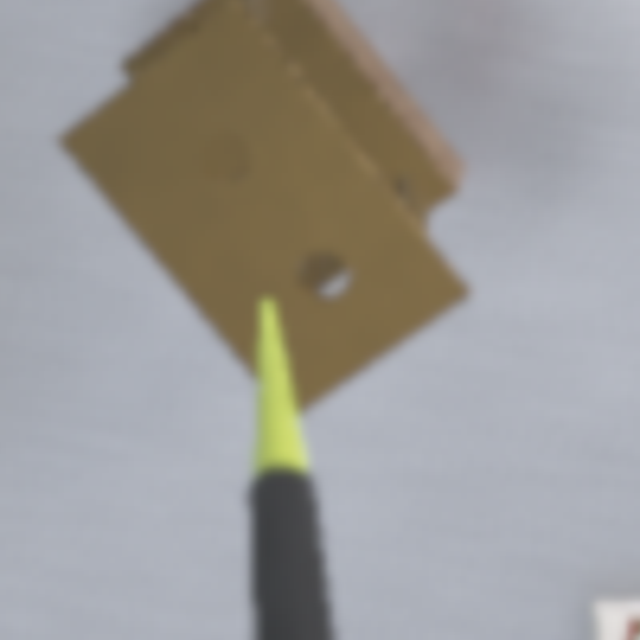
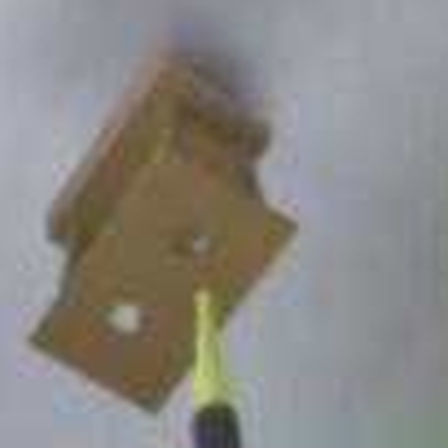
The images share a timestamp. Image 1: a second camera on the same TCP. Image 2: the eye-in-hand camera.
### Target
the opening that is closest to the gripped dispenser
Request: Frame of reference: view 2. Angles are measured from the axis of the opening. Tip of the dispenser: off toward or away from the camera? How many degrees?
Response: Away, 6°

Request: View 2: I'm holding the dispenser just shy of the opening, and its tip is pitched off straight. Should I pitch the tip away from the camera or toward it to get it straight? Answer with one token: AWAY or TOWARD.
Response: TOWARD

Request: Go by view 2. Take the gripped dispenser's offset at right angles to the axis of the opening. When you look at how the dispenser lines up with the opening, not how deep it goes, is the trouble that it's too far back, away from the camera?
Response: Yes

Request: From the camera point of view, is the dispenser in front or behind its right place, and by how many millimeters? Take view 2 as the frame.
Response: Behind, 6 mm

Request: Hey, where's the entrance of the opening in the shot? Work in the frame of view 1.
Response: (322, 276)

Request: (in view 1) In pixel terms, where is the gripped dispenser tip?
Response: (267, 305)

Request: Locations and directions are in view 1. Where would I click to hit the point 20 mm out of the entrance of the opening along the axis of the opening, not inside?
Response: (315, 327)

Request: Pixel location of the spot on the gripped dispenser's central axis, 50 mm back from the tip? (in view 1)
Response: (281, 480)

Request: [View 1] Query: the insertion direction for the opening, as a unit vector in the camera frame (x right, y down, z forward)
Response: [0.10, -0.24, 0.97]

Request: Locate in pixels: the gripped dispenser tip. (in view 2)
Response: (204, 290)

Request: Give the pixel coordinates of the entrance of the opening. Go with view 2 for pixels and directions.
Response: (186, 241)

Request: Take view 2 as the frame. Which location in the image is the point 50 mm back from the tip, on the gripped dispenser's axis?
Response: (214, 413)

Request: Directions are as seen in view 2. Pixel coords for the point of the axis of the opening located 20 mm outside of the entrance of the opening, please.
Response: (190, 287)

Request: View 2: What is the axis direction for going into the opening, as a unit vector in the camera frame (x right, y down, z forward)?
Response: [-0.03, -0.36, 0.93]

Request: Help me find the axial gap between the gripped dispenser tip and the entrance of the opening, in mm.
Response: 9 mm

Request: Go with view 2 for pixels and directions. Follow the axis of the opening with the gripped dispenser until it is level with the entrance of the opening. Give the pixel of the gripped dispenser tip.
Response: (201, 269)

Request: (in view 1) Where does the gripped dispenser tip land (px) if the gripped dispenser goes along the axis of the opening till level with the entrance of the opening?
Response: (272, 282)
